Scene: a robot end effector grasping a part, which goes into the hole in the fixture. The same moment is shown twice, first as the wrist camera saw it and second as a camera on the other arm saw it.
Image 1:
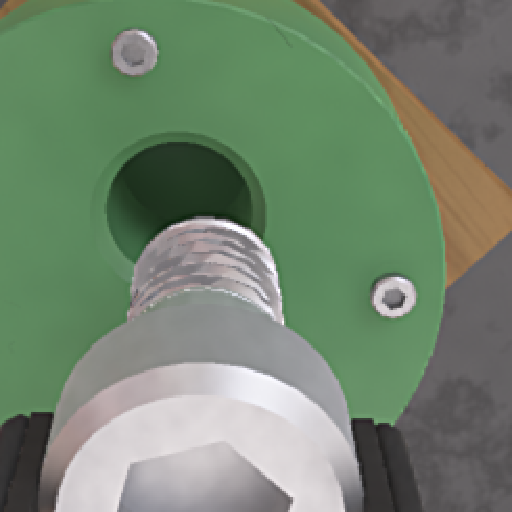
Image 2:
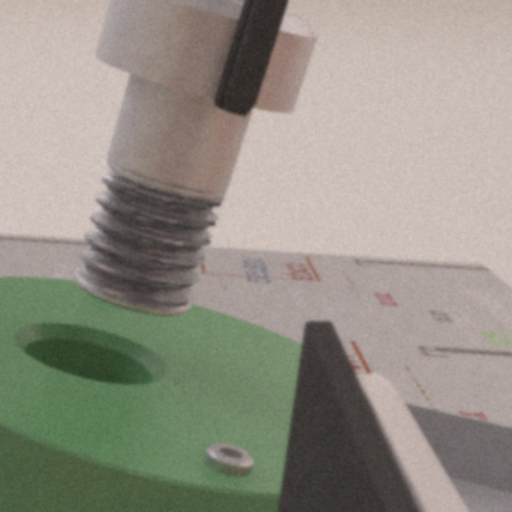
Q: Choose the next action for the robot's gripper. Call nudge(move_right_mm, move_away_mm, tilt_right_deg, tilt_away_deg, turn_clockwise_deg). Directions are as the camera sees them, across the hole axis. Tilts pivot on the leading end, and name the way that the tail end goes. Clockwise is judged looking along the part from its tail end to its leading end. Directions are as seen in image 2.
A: nudge(-3.9, -5.9, -2, -1, 0)

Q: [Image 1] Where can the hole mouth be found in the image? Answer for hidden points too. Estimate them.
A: [178, 216]

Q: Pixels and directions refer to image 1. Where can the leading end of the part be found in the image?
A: [206, 281]

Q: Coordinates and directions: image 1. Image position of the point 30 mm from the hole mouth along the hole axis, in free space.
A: [166, 313]

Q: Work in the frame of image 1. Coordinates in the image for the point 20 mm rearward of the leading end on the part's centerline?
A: [204, 361]

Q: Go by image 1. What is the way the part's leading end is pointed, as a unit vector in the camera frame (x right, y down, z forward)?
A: [-0.01, -0.26, 0.96]

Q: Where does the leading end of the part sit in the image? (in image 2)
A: [130, 295]

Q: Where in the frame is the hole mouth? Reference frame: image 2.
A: [91, 352]

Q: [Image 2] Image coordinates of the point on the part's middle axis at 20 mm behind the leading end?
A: [166, 174]

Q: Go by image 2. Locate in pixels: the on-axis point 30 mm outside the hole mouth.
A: [136, 168]

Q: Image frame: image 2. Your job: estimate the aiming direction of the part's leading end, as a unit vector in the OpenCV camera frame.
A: [-0.25, 0.90, 0.36]

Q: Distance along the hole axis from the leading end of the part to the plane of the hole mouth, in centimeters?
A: 0.90 cm

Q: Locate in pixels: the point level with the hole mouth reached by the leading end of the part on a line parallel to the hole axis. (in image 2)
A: [117, 346]

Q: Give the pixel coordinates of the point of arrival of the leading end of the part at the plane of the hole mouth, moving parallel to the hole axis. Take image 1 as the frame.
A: [207, 254]

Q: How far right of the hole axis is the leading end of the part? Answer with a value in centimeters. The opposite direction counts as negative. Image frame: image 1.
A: 0.46
